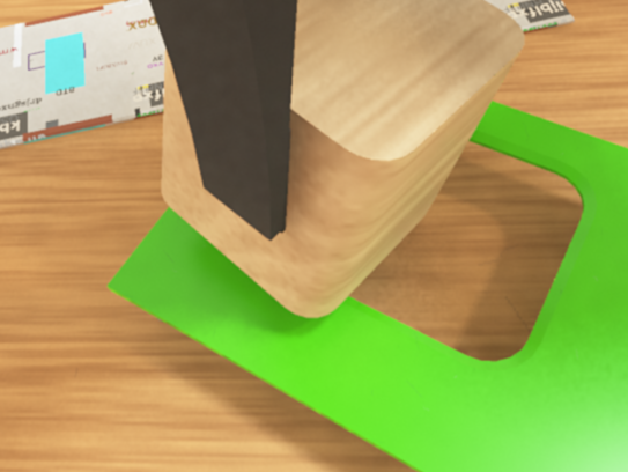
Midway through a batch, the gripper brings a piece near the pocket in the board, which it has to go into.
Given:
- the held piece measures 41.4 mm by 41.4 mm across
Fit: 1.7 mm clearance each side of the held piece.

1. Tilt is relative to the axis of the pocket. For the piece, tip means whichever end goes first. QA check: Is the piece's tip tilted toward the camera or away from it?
The tip is tilted 5° toward the camera.
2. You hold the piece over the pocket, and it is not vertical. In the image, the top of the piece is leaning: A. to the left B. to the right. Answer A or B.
B
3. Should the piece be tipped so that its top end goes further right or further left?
left
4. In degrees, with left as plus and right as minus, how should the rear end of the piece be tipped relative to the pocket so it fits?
+14°
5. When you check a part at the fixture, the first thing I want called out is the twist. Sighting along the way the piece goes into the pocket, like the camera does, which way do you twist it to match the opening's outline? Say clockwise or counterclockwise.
counterclockwise
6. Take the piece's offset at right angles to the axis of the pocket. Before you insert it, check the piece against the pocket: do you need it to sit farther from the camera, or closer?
Closer
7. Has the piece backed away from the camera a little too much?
Yes
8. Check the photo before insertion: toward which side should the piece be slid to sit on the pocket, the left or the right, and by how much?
The right, 28.1 mm
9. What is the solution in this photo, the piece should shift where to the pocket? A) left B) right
B
